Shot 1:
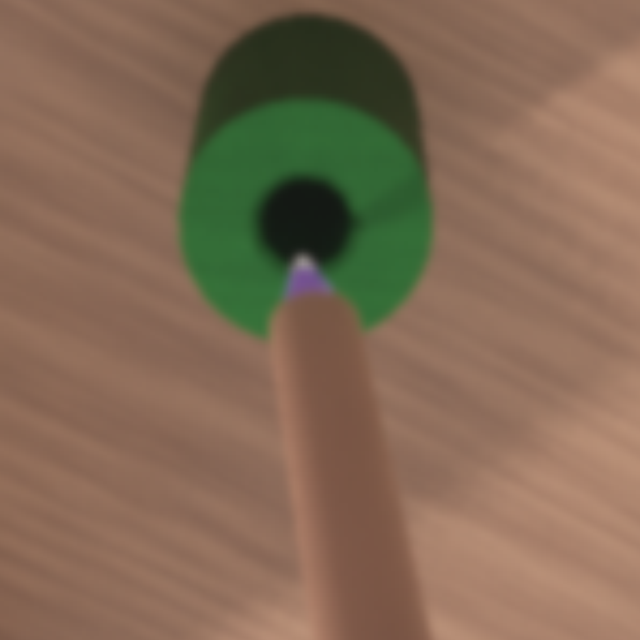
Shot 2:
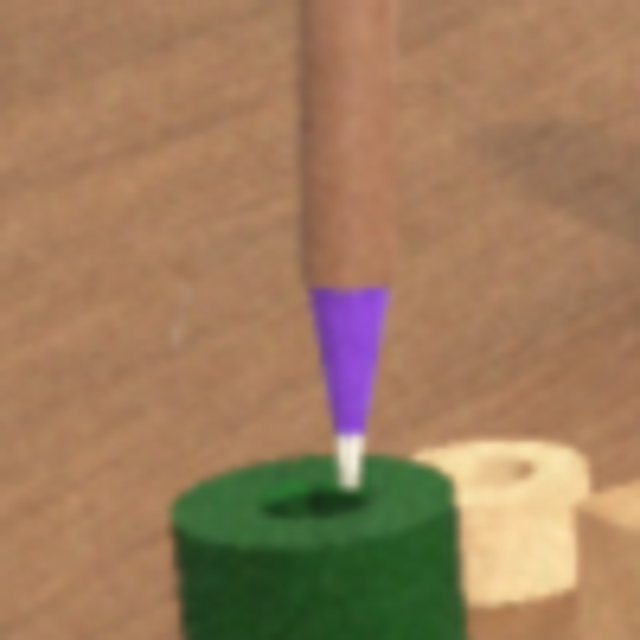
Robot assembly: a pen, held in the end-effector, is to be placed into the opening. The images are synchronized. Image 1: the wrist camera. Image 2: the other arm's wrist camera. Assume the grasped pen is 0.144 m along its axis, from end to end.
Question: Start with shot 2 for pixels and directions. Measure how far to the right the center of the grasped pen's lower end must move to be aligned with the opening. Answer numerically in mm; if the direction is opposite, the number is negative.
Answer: -3
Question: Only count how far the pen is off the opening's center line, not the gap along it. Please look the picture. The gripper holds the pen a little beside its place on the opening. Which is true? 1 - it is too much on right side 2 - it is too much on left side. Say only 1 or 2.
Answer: 1
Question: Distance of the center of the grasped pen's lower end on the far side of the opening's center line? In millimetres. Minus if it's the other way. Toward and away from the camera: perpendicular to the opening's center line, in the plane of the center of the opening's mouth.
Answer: -1
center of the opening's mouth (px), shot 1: (306, 225)
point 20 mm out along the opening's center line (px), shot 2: (293, 265)
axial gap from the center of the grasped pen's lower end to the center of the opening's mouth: 1 mm
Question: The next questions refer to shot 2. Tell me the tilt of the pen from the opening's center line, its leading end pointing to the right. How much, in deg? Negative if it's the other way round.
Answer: -4
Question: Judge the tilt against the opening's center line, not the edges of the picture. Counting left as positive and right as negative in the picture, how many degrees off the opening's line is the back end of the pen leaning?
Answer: -4°
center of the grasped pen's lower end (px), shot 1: (302, 260)
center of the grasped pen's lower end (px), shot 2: (349, 484)
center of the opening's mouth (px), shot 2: (313, 499)
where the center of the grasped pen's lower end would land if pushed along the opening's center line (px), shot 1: (302, 257)
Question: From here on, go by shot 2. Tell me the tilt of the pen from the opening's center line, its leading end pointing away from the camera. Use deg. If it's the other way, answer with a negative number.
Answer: -4
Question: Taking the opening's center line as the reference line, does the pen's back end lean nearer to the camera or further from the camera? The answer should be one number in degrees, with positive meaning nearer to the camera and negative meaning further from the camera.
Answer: -4
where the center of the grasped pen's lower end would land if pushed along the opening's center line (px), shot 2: (350, 498)
